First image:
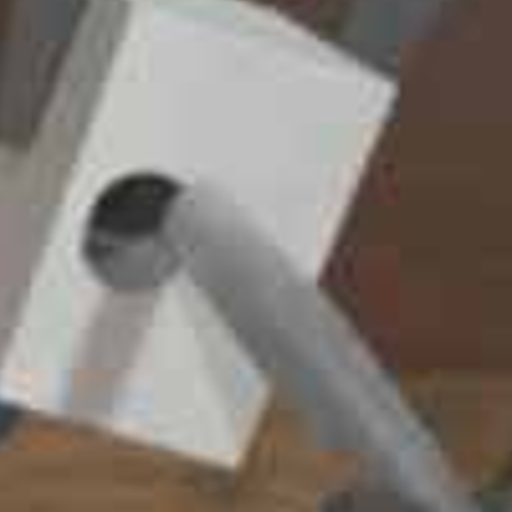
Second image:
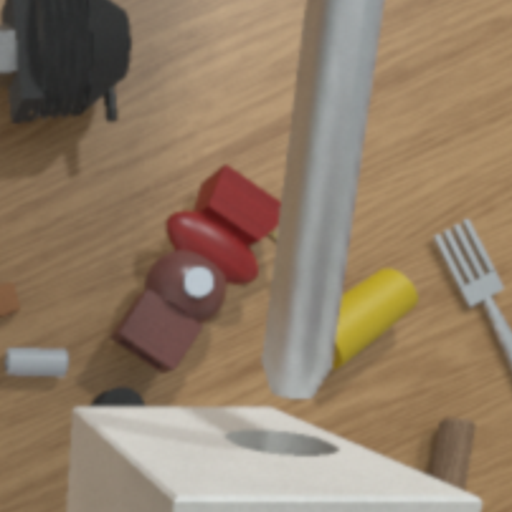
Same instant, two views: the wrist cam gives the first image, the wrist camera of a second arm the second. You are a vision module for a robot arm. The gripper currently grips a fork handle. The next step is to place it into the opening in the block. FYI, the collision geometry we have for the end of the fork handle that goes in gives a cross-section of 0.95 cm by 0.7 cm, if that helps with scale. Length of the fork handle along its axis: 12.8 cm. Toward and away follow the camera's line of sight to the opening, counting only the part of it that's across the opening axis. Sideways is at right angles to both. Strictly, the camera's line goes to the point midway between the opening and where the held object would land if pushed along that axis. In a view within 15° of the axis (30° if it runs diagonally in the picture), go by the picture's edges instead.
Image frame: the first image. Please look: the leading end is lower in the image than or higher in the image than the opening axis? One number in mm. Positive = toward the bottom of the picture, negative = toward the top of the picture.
-5.4

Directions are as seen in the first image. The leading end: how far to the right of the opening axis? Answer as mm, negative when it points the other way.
4.0
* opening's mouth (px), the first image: (139, 233)
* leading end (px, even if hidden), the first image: (189, 209)
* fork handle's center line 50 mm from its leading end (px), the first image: (316, 364)
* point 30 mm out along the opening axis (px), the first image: (195, 316)
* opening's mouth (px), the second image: (280, 442)
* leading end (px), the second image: (291, 394)
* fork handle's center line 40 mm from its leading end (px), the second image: (337, 53)
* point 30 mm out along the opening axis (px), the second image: (309, 215)
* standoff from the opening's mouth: 7.8 mm
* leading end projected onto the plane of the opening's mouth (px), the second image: (284, 453)
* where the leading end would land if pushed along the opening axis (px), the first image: (175, 191)

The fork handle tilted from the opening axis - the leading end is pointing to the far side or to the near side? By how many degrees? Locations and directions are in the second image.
0°

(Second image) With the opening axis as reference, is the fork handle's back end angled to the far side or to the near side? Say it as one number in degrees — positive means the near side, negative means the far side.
0
